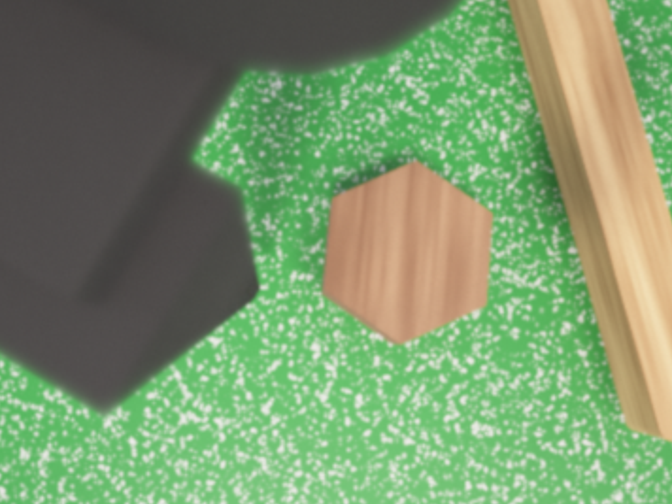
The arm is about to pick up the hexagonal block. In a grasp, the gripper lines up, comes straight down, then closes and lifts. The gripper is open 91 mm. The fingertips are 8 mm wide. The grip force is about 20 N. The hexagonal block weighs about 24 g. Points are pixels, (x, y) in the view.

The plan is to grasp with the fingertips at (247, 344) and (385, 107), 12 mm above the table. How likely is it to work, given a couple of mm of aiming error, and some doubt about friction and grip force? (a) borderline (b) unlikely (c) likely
b
